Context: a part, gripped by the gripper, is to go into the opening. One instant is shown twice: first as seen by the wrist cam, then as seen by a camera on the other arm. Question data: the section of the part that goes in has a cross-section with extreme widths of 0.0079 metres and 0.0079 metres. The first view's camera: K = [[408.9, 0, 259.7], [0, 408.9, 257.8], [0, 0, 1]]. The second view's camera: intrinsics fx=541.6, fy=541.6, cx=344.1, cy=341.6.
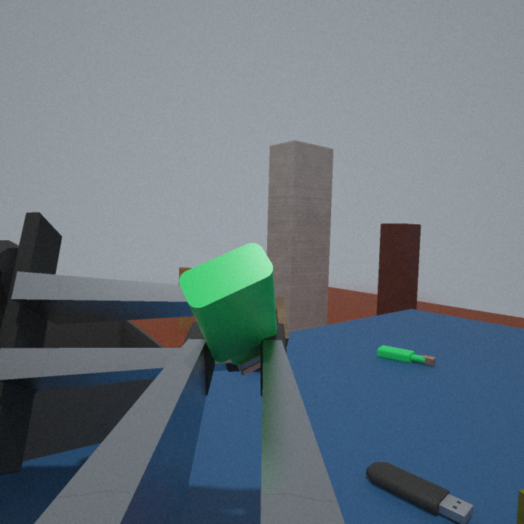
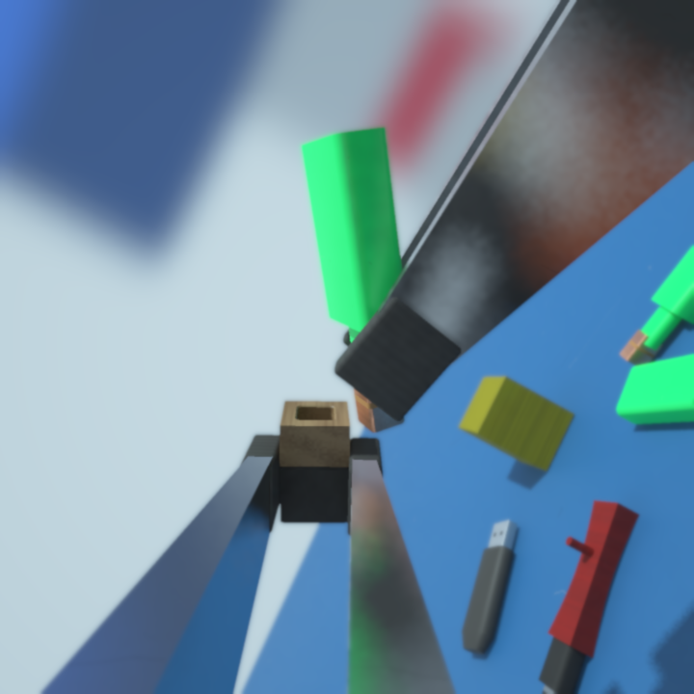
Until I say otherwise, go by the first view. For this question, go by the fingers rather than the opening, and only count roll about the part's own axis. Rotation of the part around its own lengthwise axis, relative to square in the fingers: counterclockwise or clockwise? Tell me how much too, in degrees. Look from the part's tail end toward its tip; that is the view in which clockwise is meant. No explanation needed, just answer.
Counterclockwise, 27.4°
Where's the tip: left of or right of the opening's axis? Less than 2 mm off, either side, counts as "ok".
Left
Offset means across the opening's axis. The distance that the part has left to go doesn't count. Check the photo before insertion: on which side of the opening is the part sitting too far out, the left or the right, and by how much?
The left, 5.9 mm
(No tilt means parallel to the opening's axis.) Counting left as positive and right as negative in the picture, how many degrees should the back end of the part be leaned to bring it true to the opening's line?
-3.1°
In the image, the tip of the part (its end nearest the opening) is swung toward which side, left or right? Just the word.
right
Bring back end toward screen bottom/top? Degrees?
Toward screen bottom, 9.8°
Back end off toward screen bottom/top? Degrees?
Toward screen top, 9.8°
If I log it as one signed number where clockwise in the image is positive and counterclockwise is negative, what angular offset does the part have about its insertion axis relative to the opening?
-21.6°
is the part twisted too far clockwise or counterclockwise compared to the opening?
counterclockwise
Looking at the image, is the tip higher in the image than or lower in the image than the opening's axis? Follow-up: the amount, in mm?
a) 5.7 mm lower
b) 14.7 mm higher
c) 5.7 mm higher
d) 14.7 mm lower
d
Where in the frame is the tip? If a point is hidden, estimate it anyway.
(248, 361)
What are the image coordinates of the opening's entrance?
(265, 319)
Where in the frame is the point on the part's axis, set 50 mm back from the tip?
(230, 290)
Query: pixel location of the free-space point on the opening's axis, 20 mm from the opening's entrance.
(265, 302)
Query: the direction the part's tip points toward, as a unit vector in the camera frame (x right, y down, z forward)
[0.06, 0.54, 0.84]
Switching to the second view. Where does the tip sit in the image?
(381, 421)
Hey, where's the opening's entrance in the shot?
(315, 412)
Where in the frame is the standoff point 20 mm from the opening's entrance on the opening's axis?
(316, 326)
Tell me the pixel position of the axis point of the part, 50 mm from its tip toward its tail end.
(346, 180)
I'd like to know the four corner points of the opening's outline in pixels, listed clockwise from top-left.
(297, 405), (333, 405), (334, 419), (296, 419)
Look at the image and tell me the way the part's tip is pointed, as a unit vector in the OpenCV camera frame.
[0.15, 0.95, 0.29]
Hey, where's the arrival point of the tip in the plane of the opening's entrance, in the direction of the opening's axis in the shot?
(381, 425)
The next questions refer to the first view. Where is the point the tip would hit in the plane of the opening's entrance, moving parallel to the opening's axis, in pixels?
(248, 361)
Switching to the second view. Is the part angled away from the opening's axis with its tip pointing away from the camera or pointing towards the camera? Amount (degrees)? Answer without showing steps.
Away, 2.7°
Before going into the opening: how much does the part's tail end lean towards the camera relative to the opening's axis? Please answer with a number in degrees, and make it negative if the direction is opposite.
2.7
